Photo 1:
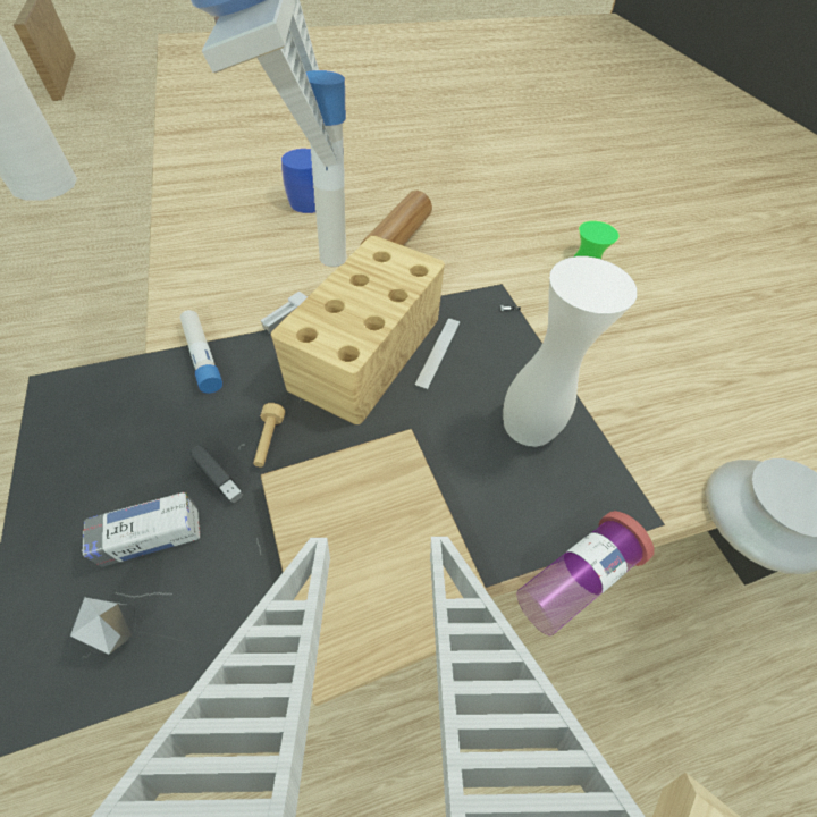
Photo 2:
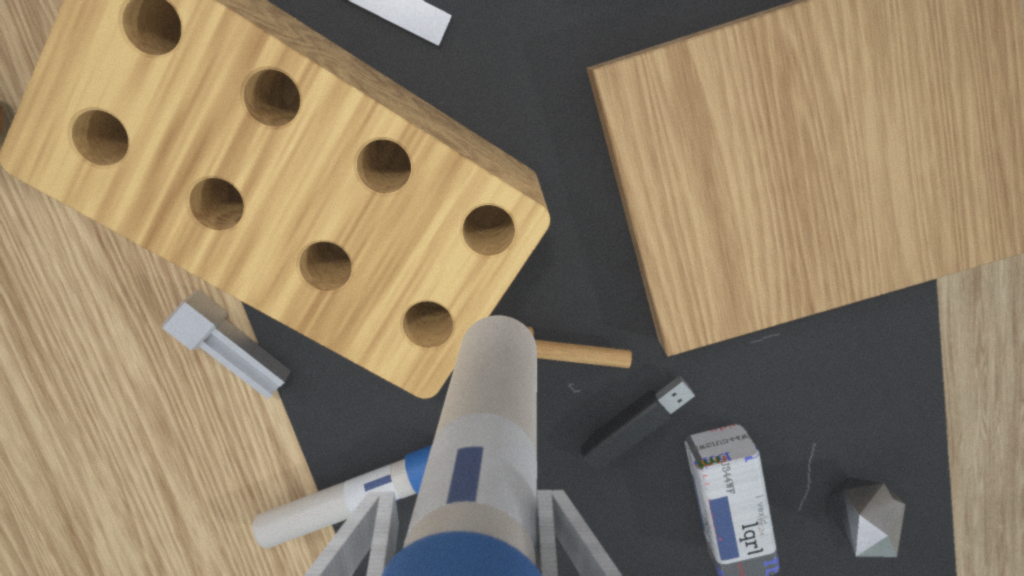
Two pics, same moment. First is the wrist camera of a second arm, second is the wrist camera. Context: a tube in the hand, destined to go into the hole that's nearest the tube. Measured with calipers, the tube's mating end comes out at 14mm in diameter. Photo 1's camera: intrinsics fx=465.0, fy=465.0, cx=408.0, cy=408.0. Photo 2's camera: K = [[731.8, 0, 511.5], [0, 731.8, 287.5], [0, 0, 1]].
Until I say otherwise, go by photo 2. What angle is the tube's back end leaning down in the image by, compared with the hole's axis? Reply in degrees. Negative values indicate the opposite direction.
-2.4

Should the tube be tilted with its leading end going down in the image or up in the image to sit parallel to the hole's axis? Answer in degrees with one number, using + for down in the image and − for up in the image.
-2.4

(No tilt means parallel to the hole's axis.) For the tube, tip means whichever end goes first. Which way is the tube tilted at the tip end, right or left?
Right

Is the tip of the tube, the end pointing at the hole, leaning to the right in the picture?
Yes

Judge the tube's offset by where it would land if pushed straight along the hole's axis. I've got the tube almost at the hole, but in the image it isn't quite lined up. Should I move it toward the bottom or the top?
top

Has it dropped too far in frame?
Yes

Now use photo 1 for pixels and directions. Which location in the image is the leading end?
(333, 260)

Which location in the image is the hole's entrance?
(348, 352)

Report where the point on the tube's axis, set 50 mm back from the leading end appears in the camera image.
(327, 161)

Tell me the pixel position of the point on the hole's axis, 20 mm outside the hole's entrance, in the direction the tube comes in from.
(346, 331)

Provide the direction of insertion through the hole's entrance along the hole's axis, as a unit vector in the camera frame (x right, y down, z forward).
[-0.04, 0.58, 0.81]

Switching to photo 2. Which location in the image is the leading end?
(498, 349)

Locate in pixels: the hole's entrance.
(488, 231)

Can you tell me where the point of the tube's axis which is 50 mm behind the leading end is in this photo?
(477, 503)

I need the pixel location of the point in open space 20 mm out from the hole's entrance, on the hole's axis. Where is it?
(488, 251)

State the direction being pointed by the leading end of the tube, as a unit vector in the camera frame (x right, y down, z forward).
[0.03, -0.28, 0.96]

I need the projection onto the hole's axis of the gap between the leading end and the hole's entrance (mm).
74.1 mm

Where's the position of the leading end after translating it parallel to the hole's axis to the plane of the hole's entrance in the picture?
(496, 242)

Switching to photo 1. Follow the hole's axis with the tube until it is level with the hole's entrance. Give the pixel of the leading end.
(343, 355)
